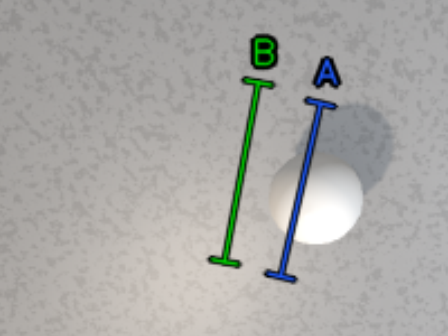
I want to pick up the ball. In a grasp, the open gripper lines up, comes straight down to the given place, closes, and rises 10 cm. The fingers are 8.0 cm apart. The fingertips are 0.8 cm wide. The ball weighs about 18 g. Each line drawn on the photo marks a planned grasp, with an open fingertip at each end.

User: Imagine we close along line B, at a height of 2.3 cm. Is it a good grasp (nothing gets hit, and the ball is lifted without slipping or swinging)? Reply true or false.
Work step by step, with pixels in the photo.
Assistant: Open fingertips: (224, 261) and (258, 82)
Way in: clear.
Between the pads: nothing. They close 0.8 cm to the side of it.
Answer: false
